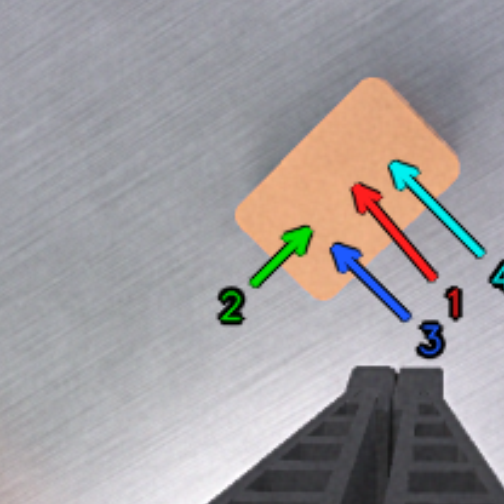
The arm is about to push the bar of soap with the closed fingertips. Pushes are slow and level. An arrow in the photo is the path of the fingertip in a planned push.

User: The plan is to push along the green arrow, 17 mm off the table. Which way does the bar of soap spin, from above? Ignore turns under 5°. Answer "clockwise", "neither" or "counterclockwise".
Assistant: neither
